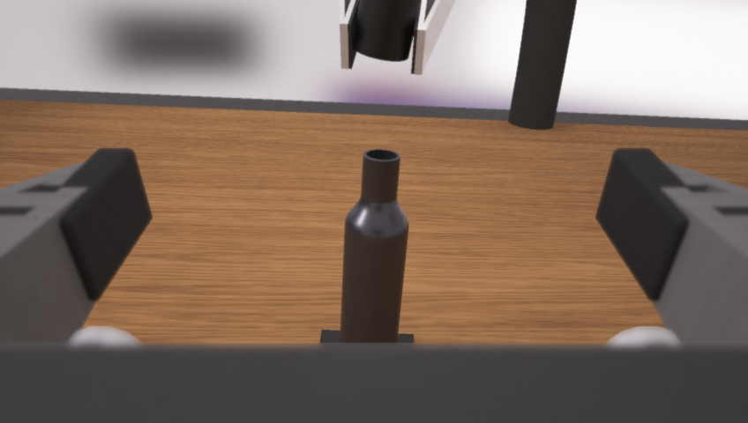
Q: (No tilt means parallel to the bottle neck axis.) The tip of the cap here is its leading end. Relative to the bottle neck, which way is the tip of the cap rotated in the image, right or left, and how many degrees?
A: Left, 8 degrees
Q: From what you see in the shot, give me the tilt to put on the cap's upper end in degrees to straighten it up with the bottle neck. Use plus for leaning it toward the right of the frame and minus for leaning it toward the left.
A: -8°
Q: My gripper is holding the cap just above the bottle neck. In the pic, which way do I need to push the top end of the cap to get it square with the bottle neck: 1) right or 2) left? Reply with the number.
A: 2
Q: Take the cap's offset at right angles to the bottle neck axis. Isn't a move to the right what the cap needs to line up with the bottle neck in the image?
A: Yes
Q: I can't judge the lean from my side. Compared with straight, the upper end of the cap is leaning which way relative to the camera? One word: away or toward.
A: toward
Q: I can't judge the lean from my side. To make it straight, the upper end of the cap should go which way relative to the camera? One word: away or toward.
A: away
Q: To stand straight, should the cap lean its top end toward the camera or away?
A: away
